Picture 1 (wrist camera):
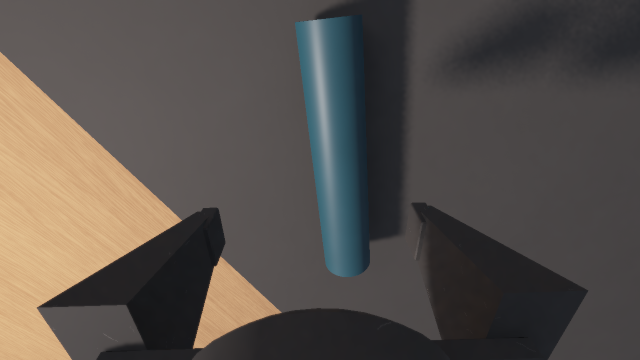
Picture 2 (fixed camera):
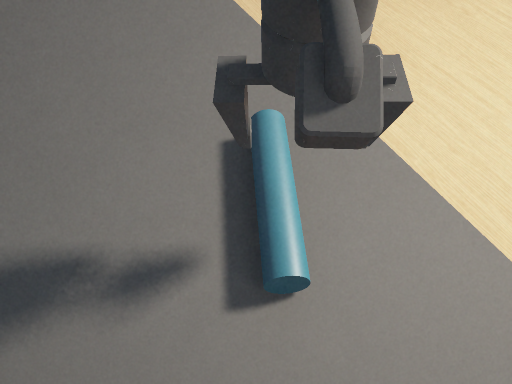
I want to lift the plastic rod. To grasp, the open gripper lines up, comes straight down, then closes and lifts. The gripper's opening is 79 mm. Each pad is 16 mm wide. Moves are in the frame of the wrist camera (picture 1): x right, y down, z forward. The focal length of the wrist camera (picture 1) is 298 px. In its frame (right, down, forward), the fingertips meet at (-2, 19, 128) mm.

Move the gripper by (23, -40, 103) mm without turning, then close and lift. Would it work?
Yes.
